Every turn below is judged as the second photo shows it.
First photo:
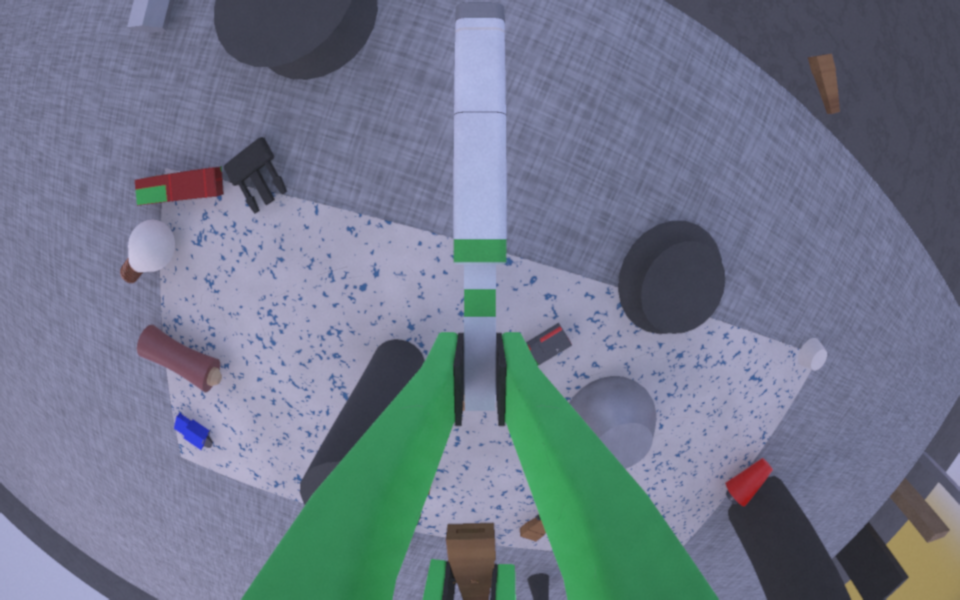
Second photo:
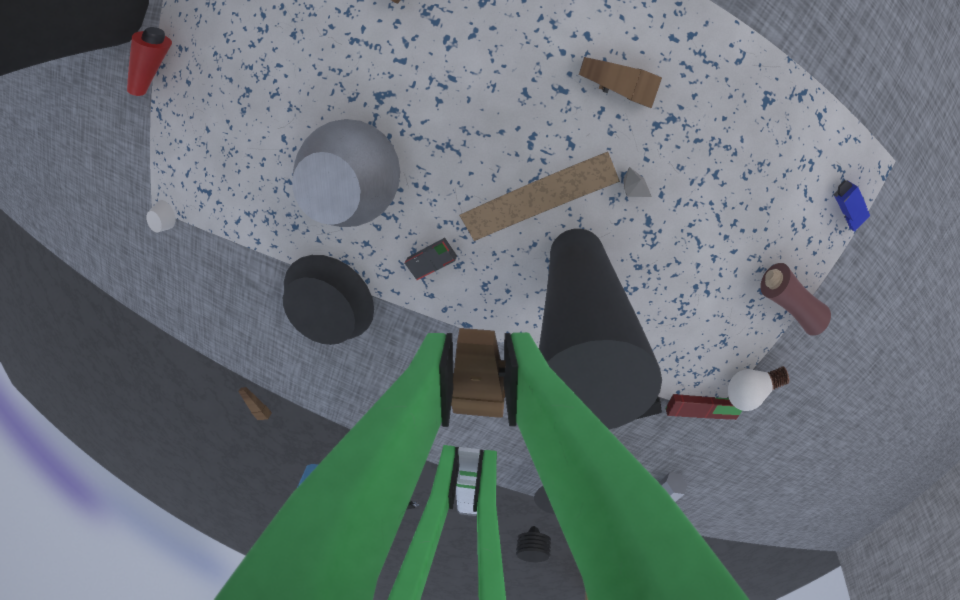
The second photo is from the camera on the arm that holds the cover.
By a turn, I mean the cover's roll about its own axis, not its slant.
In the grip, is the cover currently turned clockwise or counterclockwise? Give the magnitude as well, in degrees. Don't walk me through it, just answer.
6.8° clockwise
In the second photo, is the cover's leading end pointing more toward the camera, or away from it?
Away
